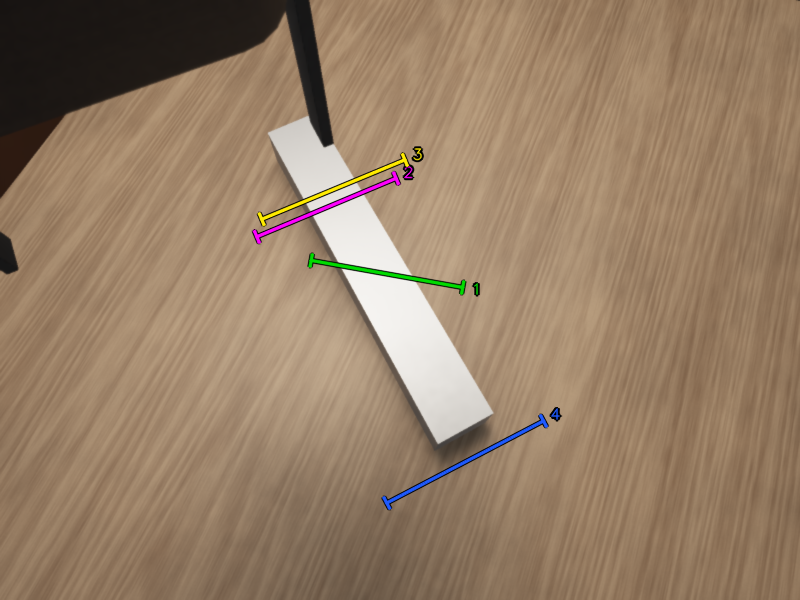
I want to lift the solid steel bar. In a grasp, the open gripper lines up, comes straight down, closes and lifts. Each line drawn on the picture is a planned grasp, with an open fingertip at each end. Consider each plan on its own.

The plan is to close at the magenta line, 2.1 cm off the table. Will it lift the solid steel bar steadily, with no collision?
No

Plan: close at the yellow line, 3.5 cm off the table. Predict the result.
The fingers miss it, and close on air.

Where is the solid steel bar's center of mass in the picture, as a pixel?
(370, 269)
